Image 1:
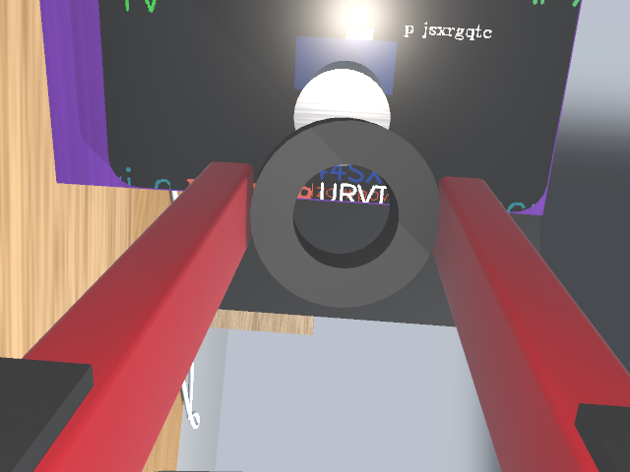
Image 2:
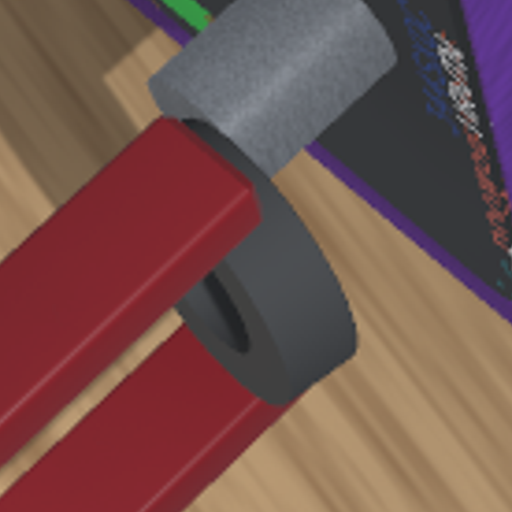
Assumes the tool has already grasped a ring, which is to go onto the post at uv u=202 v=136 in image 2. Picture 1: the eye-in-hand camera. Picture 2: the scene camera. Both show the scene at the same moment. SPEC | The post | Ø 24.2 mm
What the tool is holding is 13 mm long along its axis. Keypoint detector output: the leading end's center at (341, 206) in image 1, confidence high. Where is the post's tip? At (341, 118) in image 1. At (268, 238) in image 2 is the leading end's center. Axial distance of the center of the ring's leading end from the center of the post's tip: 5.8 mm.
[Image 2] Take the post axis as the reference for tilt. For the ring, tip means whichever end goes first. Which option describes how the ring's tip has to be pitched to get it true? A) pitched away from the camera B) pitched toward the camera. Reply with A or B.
B
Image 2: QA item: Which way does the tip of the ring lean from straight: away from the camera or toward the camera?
The tip leans 3.0° away from the camera.
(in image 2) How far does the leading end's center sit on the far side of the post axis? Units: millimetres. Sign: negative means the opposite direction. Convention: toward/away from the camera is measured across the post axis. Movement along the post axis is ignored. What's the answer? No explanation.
-11
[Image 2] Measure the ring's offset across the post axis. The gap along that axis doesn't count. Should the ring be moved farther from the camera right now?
Yes
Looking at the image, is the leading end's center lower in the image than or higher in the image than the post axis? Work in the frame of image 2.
Lower
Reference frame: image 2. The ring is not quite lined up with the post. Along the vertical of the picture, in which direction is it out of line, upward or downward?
Downward
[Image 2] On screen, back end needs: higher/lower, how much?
Lower, 7.9°
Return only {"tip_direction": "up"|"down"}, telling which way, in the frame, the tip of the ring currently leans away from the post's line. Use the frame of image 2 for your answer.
{"tip_direction": "down"}
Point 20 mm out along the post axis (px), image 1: (339, 132)
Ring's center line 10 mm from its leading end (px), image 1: (344, 214)
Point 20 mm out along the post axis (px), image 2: (108, 222)
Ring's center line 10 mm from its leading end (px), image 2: (215, 275)
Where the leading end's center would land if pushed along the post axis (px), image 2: (295, 213)
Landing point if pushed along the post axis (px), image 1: (341, 200)
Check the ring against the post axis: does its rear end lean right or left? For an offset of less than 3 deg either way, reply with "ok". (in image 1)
Right
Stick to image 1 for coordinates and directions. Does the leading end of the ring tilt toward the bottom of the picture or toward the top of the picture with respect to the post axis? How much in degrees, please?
5.4 deg down
